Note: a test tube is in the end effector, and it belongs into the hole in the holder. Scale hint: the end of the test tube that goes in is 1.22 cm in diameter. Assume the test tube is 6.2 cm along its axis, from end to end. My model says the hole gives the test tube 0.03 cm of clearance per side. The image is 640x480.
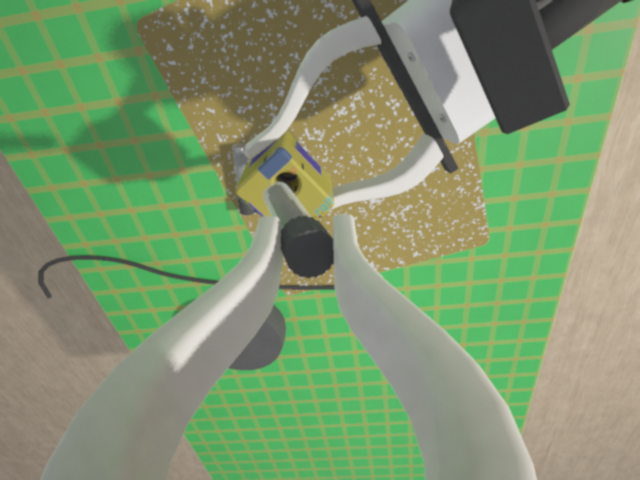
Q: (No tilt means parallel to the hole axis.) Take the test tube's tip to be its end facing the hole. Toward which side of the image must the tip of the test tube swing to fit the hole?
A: Right

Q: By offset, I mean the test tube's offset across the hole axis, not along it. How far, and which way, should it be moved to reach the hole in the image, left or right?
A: 4 mm right

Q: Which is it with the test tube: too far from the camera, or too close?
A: Too close to the camera, 6 mm.

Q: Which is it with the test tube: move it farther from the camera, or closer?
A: Move it farther from the camera, 6 mm.

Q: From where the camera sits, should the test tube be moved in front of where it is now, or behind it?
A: behind

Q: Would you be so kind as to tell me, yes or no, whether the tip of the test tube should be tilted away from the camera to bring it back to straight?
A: No
